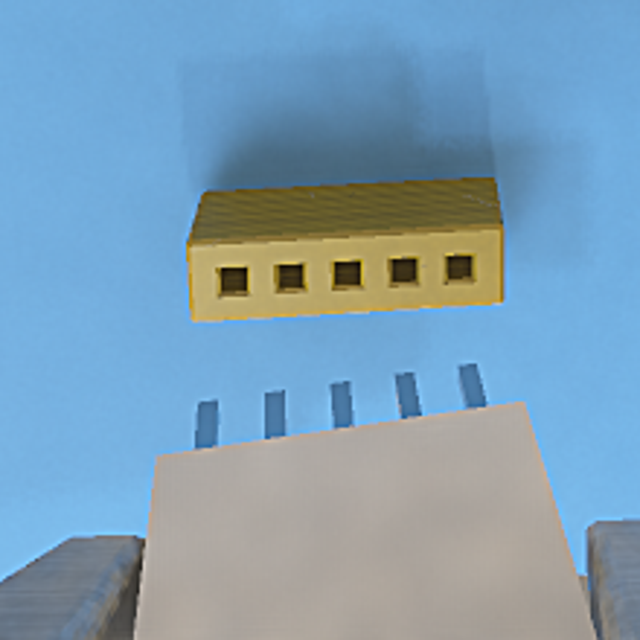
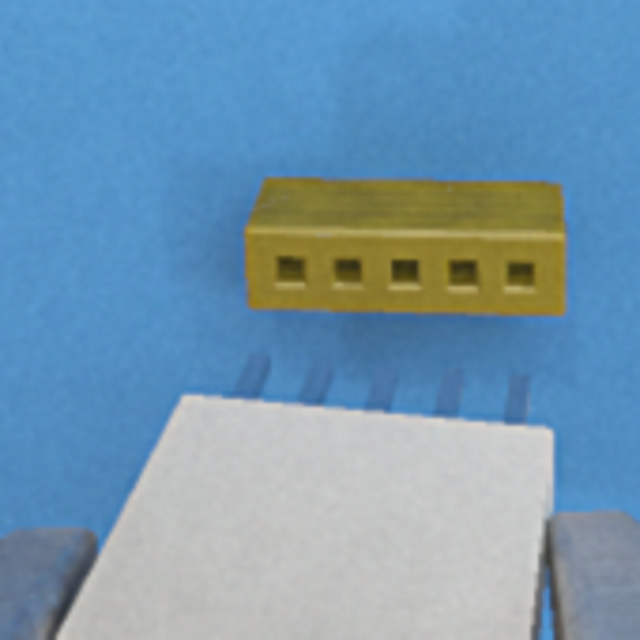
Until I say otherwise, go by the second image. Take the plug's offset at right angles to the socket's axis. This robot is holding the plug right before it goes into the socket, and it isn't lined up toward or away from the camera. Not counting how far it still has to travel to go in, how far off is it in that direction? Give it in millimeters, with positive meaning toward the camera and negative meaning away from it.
+1.1 mm

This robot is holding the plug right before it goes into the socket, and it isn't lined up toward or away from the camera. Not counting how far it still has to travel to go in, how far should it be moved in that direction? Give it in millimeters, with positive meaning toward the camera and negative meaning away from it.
-1.1 mm

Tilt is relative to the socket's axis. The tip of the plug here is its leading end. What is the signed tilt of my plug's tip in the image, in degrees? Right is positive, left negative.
5.9°

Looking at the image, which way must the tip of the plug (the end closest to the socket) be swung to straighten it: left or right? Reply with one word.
left

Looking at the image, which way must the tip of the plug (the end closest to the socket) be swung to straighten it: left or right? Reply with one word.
left
